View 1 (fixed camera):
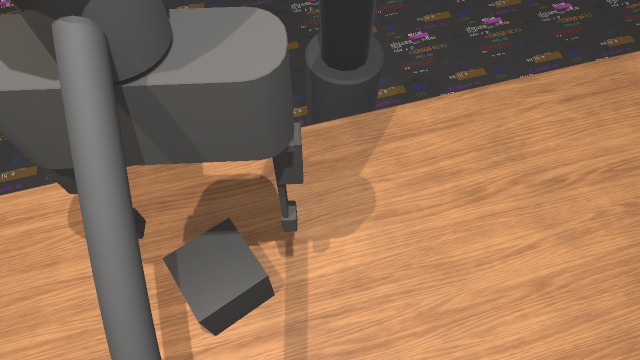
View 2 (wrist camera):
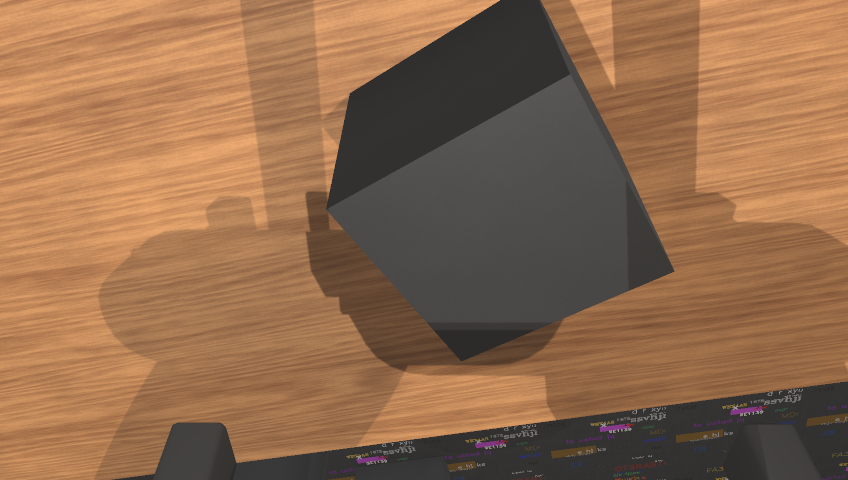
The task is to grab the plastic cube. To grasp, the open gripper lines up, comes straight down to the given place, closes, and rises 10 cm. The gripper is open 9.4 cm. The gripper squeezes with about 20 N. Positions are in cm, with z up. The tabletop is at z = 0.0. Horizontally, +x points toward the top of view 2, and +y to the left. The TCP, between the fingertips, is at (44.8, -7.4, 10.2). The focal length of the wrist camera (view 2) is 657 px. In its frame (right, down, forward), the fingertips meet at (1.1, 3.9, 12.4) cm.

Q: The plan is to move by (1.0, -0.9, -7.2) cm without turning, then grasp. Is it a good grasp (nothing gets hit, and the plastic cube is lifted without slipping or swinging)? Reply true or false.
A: true
